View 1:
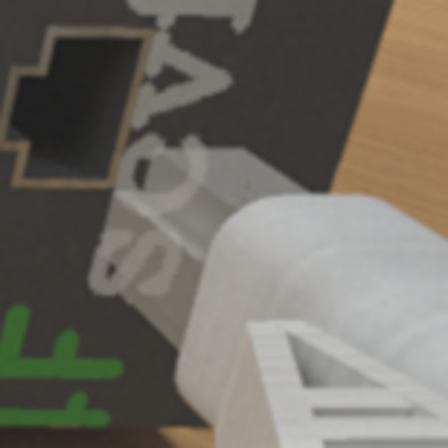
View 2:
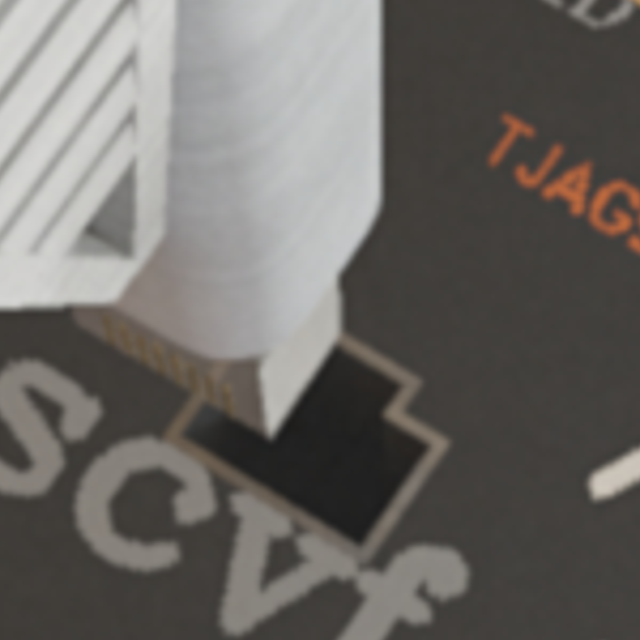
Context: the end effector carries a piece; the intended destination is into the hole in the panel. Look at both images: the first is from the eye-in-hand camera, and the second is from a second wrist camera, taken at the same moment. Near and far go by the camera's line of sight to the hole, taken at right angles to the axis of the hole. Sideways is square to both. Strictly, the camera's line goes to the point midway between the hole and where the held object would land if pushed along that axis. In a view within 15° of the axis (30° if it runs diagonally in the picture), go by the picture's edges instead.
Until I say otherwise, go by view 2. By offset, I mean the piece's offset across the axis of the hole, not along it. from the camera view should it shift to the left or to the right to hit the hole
to the right
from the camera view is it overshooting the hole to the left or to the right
to the left
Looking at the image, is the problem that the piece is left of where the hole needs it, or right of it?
It's left of it.
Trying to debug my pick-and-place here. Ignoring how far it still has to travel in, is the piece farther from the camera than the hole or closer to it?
Farther
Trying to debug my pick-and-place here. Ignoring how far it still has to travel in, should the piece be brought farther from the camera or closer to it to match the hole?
Closer
